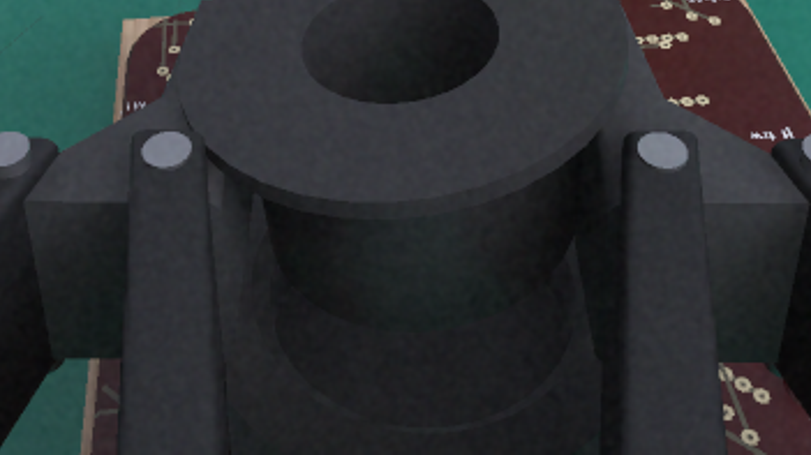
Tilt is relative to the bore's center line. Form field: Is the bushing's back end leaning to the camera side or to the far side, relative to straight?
The back end leans 2° to the far side.

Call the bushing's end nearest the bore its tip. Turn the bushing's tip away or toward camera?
away

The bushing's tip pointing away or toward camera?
toward

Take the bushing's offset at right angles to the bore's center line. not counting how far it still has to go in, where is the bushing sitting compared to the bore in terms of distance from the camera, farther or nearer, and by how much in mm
nearer, 3 mm

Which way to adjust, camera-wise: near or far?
Far.

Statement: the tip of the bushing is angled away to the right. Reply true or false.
true

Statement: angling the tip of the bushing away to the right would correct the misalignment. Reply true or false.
false

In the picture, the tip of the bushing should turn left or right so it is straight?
left
